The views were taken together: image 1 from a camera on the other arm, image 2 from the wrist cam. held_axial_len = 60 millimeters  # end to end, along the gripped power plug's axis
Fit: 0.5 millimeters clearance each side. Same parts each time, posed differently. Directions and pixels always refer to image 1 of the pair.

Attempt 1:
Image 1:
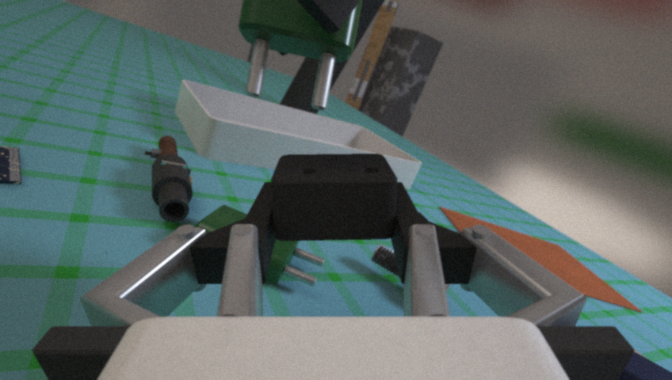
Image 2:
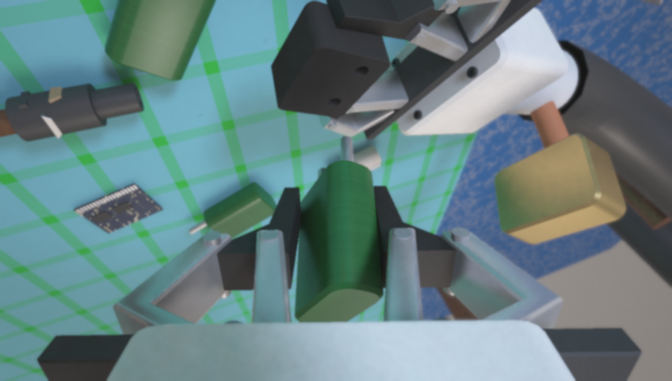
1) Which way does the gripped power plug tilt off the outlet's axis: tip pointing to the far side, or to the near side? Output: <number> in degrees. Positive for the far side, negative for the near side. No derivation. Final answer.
-18
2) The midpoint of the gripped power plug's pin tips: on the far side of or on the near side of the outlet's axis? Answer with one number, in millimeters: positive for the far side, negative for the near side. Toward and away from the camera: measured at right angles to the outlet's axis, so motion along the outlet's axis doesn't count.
1.7
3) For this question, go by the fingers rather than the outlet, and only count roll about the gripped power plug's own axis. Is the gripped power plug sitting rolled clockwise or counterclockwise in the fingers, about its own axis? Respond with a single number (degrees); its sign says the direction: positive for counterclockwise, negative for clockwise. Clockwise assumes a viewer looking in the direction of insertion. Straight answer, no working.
-28
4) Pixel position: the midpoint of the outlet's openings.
(339, 170)
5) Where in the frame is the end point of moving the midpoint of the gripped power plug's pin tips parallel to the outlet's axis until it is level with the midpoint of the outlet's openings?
(288, 170)

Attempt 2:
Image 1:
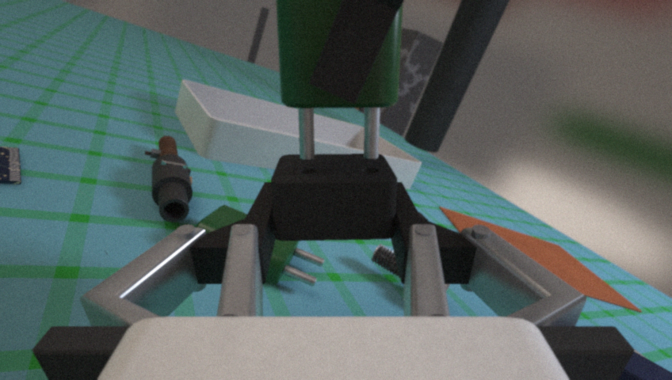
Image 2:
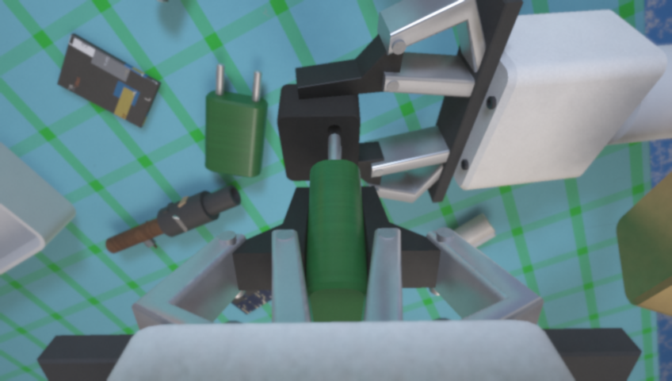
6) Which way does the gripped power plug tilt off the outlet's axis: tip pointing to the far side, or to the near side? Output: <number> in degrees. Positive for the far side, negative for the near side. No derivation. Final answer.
0
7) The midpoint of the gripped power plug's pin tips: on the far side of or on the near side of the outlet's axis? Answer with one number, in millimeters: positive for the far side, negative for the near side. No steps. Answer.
0.0
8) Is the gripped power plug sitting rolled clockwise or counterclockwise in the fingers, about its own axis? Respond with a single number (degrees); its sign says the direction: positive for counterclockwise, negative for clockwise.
0
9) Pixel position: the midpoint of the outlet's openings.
(339, 170)
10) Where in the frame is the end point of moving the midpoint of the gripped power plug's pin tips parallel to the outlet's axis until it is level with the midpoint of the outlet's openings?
(339, 170)

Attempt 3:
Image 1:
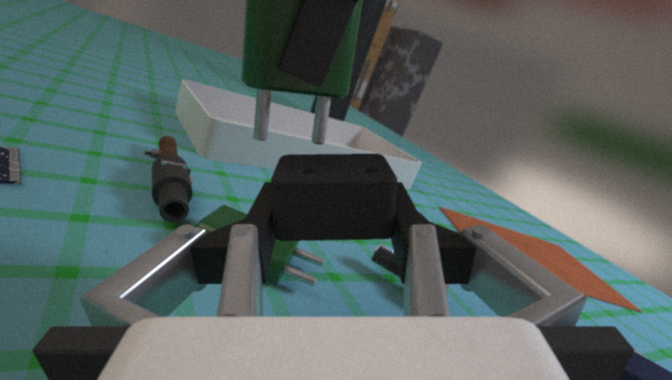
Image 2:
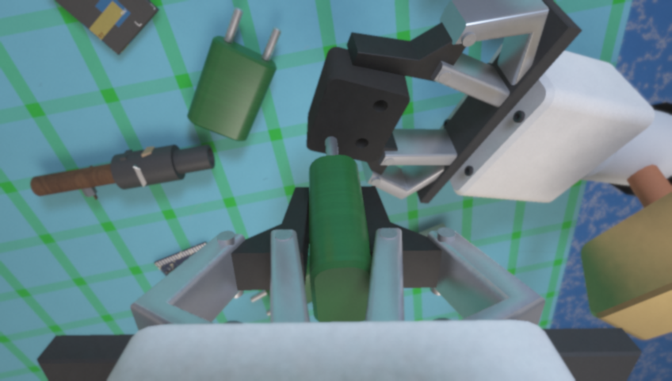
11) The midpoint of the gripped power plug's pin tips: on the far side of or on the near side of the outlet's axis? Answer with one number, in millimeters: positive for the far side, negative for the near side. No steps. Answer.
11.0
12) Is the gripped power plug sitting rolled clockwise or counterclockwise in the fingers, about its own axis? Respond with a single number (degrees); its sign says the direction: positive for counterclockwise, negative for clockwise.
0
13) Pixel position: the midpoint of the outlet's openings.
(339, 170)
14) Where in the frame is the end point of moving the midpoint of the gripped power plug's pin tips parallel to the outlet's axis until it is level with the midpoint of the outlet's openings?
(290, 161)

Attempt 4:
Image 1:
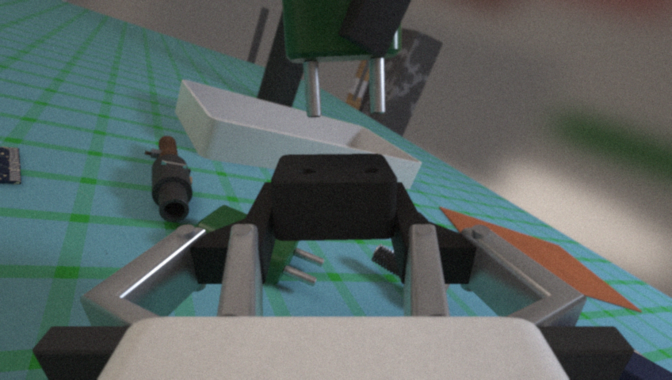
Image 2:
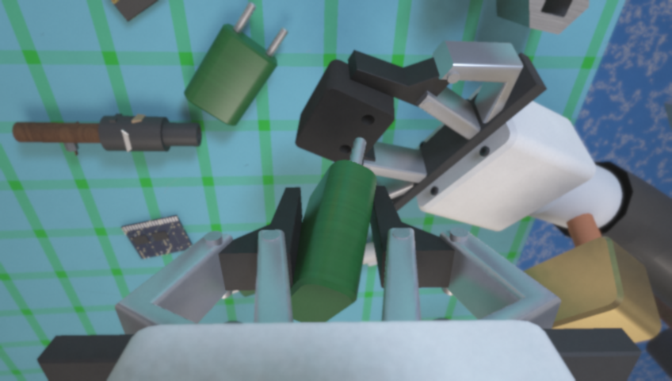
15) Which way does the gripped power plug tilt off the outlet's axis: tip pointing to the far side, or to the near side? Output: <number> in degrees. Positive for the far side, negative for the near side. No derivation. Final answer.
-6
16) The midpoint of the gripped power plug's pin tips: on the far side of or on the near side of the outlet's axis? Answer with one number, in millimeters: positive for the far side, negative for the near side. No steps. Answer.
3.8
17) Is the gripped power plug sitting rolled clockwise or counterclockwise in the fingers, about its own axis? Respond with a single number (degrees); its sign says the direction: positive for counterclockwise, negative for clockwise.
-24
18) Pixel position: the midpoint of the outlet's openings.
(339, 170)
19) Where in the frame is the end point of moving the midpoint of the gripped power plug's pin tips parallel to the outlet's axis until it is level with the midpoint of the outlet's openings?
(345, 167)
